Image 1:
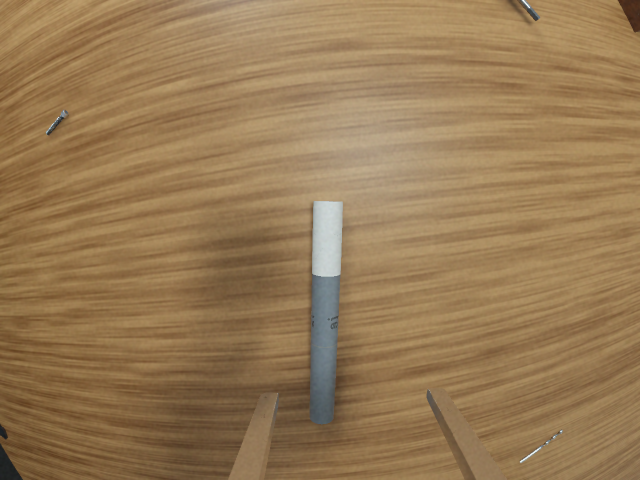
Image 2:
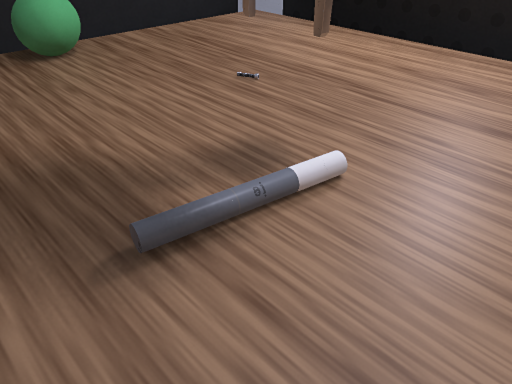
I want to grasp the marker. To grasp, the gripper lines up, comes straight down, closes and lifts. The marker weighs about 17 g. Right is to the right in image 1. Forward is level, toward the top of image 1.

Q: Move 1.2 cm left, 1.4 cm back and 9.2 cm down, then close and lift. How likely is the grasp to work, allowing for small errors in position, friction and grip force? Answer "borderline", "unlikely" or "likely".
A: borderline

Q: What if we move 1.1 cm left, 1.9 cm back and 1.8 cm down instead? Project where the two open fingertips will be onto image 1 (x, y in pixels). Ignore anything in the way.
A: [257, 408] and [379, 409]

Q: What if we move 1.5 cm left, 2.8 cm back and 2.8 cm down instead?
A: [255, 411] and [366, 413]

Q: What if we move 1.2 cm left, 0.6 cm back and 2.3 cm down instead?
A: [256, 375] and [379, 375]

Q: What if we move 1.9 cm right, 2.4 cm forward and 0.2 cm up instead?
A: [340, 330] and [493, 321]

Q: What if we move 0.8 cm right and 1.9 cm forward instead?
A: [304, 344] and [459, 338]

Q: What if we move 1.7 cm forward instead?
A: [275, 349] and [433, 345]
